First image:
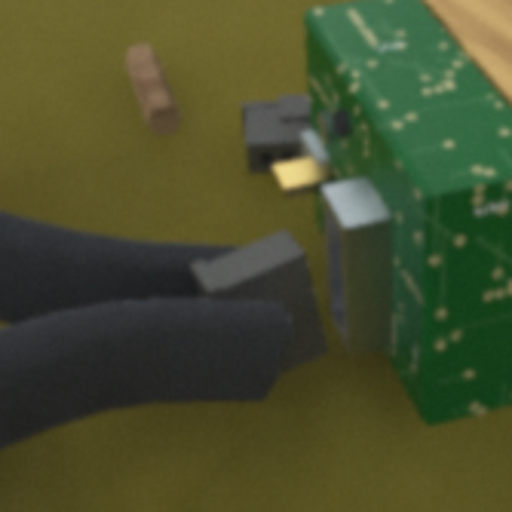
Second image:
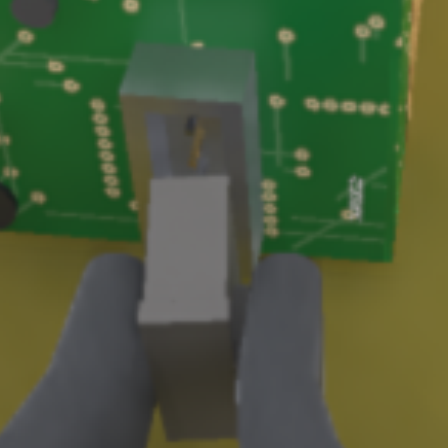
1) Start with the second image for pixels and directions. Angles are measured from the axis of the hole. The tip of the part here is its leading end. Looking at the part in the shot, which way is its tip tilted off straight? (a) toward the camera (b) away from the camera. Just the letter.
a

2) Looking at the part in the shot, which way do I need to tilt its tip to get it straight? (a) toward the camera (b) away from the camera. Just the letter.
b

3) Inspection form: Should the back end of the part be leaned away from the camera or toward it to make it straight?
The back end should be leaned 5° toward the camera.

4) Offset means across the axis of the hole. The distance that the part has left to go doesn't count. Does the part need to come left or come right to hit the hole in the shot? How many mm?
Left, 2 mm

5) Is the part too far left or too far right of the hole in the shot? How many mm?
Right, 2 mm

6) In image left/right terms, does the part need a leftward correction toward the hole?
Yes

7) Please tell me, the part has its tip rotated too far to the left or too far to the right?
Too far to the left.
